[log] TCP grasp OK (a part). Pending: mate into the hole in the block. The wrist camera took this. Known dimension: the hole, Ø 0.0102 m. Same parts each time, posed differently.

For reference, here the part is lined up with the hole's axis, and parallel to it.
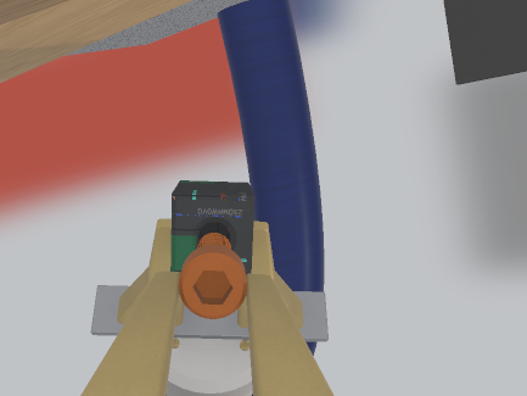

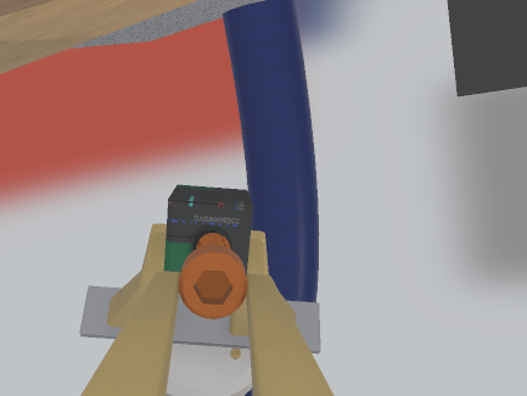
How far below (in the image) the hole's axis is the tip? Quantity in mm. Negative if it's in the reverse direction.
-1.6
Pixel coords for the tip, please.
[213, 248]
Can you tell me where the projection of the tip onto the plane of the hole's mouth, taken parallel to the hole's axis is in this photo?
[213, 242]

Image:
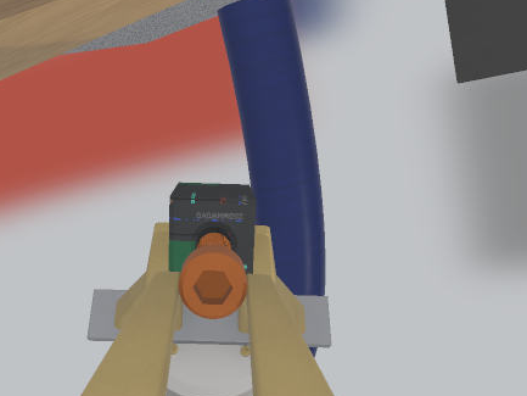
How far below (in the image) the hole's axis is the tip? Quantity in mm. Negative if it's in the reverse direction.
-0.1
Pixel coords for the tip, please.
[213, 248]
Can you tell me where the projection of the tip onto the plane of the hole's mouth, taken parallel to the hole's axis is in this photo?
[214, 243]

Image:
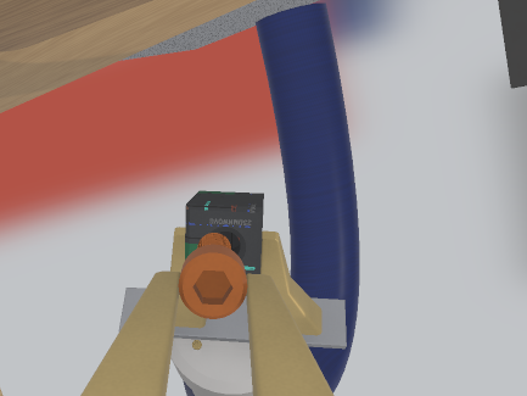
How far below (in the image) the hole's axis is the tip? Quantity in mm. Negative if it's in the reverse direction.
-5.0
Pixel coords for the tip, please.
[214, 248]
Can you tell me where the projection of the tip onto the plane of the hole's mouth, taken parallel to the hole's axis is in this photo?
[220, 232]

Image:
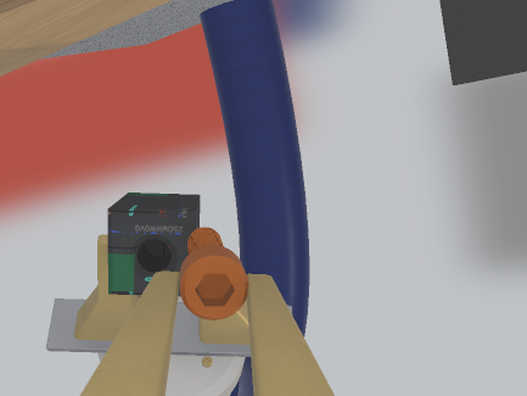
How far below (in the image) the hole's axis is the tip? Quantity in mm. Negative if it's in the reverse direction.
-5.0
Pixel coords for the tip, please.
[204, 242]
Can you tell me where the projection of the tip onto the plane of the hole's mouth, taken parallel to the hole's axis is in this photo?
[204, 241]

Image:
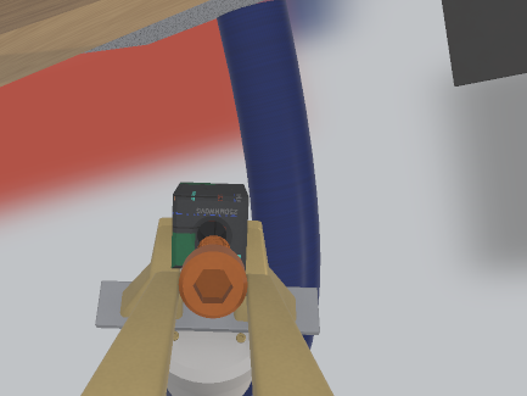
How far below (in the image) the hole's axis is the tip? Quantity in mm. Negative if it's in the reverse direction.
-1.4
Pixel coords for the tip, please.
[213, 251]
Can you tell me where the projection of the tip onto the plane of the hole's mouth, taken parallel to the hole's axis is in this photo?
[214, 232]

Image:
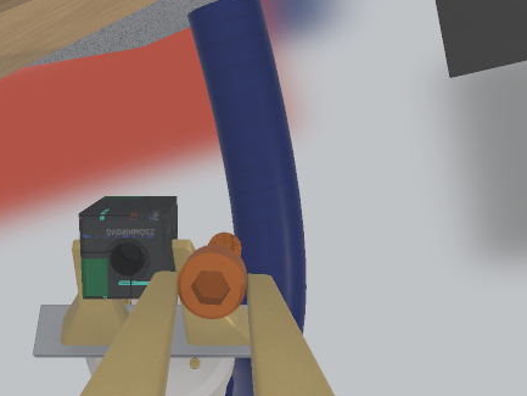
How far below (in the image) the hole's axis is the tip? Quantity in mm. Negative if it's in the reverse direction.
-4.0
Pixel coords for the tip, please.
[224, 248]
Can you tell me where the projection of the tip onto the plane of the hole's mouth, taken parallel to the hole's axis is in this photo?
[224, 247]
